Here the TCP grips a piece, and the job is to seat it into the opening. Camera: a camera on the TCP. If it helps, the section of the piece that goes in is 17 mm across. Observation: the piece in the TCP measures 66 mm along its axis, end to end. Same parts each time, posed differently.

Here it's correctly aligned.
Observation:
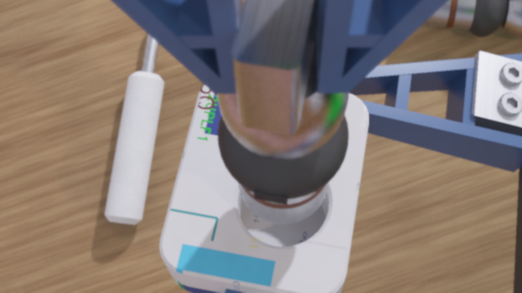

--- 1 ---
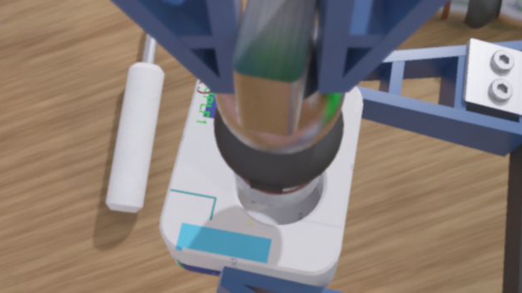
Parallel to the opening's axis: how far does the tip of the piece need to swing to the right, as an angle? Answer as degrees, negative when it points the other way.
1

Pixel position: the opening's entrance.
(279,180)

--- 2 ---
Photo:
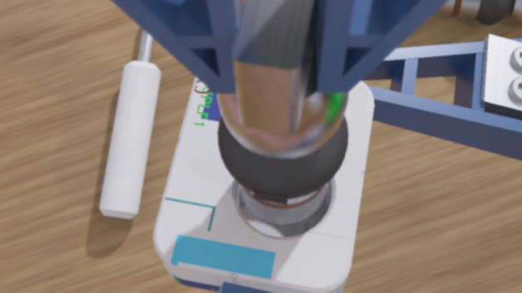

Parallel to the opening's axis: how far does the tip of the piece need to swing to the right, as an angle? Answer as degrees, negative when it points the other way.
0

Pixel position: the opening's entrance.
(284,188)

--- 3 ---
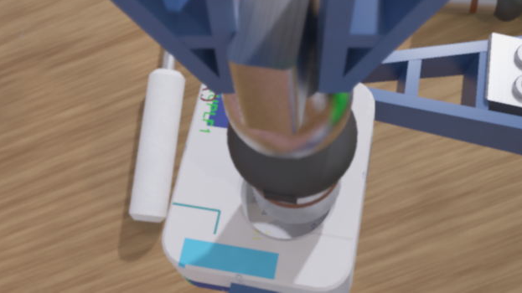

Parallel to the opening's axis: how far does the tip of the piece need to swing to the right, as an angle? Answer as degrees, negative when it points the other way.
1

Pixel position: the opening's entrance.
(286,191)

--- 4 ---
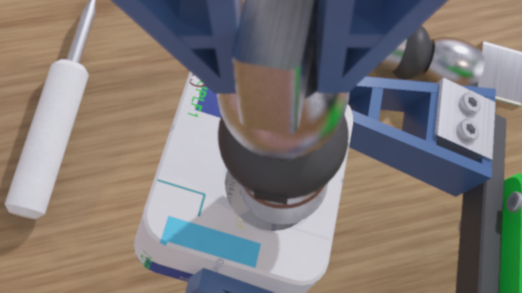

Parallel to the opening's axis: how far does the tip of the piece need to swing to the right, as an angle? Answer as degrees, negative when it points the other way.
-15

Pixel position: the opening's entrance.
(270,185)

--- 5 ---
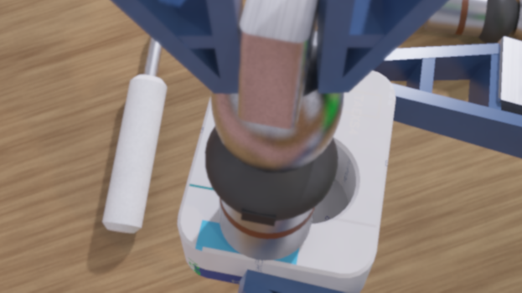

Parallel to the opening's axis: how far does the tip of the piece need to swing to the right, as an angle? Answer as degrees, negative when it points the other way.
2

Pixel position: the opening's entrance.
(308,176)

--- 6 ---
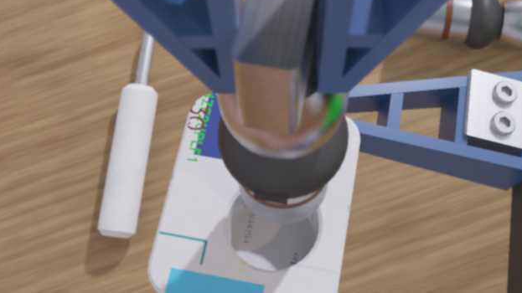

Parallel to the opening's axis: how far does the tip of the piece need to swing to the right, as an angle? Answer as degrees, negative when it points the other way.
0

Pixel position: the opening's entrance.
(273,222)

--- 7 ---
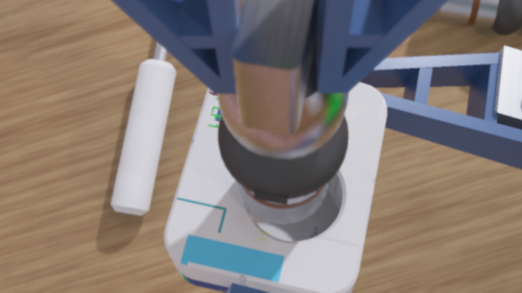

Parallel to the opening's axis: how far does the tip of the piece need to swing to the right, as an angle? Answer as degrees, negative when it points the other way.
0

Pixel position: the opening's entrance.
(294,192)
